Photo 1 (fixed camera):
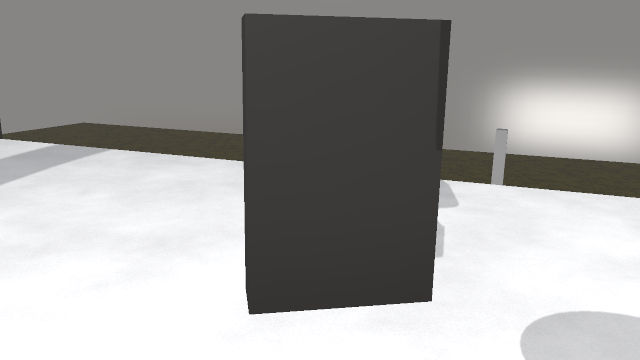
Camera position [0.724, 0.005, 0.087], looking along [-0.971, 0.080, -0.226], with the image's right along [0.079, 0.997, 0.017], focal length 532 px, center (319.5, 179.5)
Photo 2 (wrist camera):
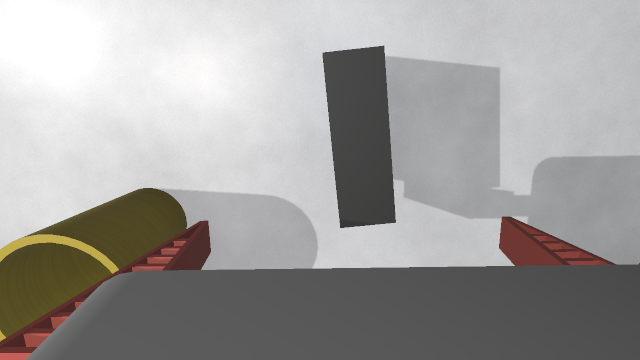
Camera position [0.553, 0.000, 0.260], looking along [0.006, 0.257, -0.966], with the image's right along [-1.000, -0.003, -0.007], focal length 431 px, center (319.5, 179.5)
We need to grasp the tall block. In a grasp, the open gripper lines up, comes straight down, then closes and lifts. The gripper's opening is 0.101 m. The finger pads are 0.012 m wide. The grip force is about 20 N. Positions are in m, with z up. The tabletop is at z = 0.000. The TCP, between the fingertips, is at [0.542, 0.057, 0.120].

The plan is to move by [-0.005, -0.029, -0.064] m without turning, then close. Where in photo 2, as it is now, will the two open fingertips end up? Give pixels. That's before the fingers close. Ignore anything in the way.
[251, 127] and [464, 123]

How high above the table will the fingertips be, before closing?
0.056 m

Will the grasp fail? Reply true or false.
false
